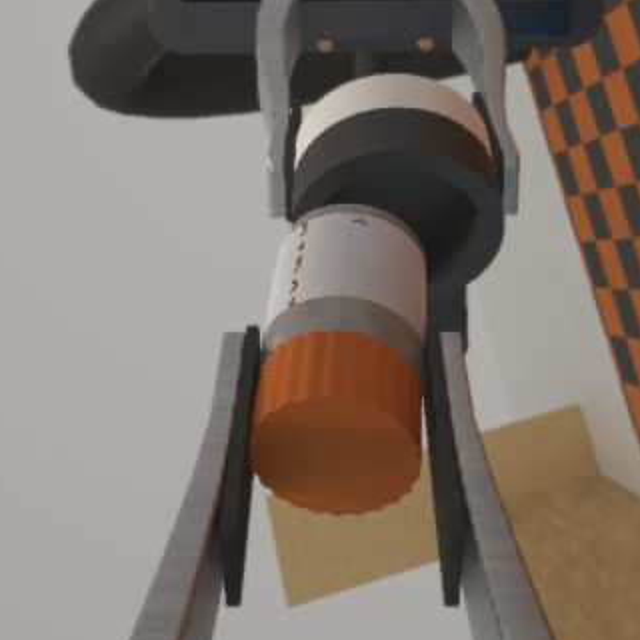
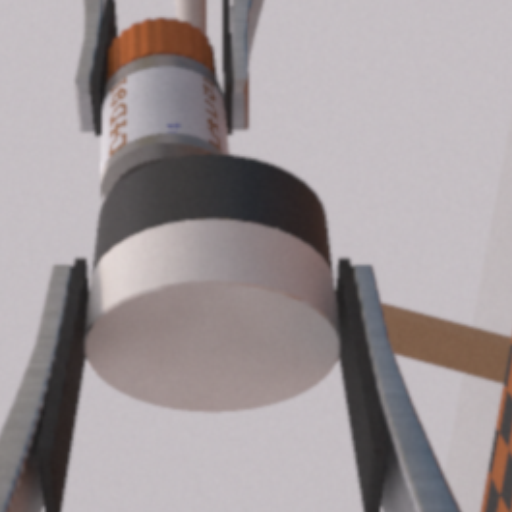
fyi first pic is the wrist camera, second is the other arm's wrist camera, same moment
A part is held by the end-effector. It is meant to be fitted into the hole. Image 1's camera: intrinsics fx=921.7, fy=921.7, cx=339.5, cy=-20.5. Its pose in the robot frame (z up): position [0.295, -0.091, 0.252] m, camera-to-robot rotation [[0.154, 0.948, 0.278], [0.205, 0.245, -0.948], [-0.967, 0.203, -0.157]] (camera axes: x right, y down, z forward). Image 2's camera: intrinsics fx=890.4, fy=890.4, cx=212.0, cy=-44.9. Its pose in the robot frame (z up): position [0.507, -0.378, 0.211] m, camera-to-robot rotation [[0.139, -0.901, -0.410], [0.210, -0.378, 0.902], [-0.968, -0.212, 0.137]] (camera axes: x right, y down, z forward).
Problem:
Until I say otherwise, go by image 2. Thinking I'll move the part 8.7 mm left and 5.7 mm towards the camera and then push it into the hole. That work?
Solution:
No. That move goes the wrong way. Swing the part's tail end 4 deg right and 5 deg towards the camera, pivoting on its leading end. Shift the part 8.7 mm right and 5.7 mm towards the camera. Then push it straight in.
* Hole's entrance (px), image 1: [397, 232]
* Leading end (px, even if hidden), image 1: [352, 253]
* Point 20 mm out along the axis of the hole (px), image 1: [403, 315]
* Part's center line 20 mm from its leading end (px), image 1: [344, 339]
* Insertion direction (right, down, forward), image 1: [0.00, -0.51, 0.86]
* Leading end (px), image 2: [167, 197]
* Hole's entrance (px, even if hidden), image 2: [212, 227]
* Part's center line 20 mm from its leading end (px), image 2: [164, 125]
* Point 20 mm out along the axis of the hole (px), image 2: [212, 141]
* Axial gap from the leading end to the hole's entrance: 10.5 mm
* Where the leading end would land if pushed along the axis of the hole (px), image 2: [165, 244]
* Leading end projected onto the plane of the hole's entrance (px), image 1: [352, 212]
